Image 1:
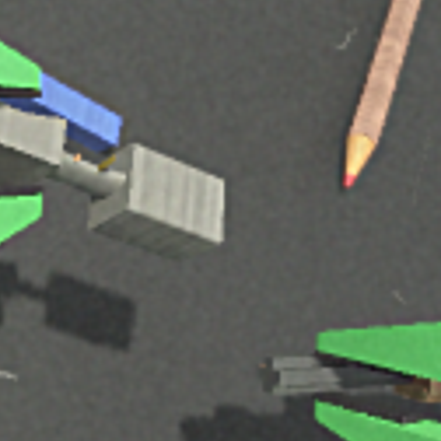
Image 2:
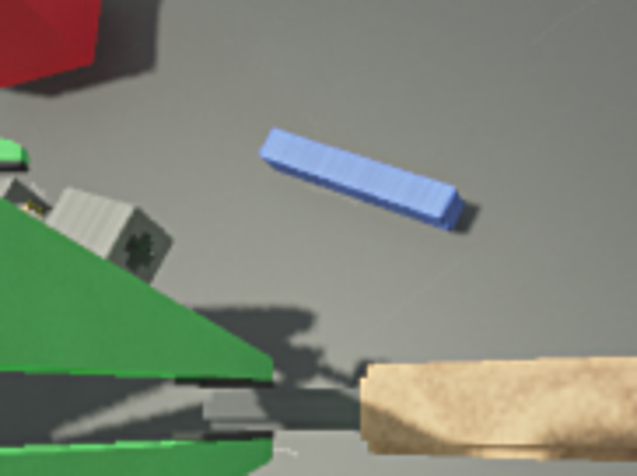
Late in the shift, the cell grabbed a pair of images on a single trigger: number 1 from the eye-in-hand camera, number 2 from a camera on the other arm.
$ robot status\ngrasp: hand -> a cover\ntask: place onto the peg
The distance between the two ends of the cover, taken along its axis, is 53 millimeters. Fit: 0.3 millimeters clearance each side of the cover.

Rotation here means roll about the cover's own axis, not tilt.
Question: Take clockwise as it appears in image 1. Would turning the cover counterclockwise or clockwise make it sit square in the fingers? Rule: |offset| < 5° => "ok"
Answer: clockwise
